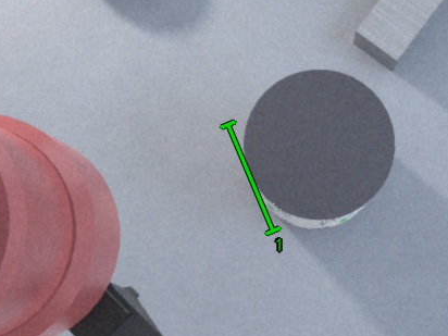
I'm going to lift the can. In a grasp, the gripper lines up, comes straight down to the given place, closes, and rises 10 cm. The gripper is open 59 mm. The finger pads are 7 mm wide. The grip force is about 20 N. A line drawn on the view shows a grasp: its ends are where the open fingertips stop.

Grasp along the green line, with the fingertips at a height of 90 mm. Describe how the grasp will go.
It slips out as the fingers close.
